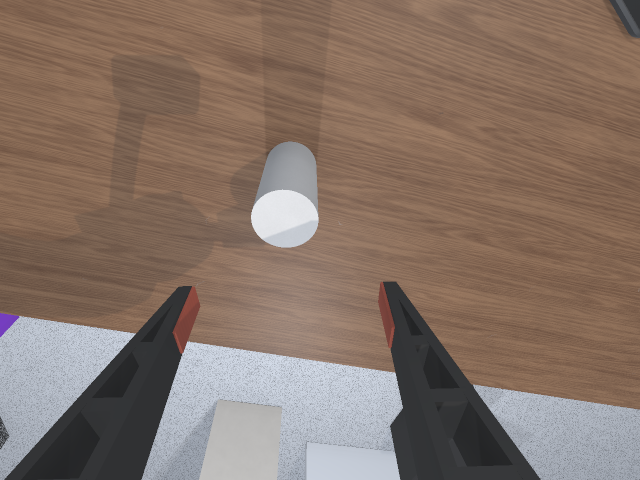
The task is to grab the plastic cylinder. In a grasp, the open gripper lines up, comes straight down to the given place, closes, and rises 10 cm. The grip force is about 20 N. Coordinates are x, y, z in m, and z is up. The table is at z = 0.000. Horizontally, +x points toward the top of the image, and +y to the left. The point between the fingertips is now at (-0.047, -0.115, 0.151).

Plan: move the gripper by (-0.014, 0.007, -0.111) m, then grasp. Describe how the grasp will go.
It's held firmly, and lifts cleanly.
